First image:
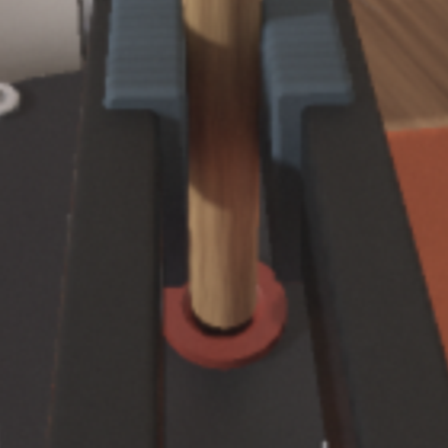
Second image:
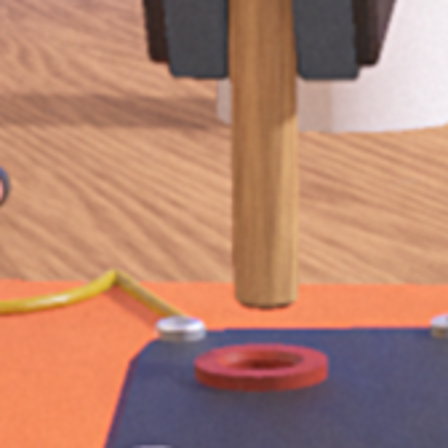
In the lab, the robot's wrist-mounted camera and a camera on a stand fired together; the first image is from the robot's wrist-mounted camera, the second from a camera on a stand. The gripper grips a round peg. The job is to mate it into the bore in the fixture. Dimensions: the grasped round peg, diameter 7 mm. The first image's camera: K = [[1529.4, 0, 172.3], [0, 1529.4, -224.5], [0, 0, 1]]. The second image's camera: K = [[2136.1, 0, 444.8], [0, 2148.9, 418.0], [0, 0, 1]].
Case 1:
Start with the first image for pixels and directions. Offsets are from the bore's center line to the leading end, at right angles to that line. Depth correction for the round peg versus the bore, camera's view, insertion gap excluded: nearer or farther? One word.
farther

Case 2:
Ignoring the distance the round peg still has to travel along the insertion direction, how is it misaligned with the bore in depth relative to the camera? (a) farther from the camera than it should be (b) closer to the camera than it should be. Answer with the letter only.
b

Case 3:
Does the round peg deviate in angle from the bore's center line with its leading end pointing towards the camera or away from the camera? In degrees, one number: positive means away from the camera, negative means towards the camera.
+0.7
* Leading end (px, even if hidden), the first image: (224, 303)
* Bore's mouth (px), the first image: (223, 303)
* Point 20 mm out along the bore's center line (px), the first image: (222, 183)
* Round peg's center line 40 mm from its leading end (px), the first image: (222, 36)
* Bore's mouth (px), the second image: (260, 360)
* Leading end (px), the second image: (266, 305)
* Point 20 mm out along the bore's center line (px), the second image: (257, 170)
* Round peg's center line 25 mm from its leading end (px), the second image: (263, 67)
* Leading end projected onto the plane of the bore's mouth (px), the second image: (266, 352)
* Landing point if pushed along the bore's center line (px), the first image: (224, 332)
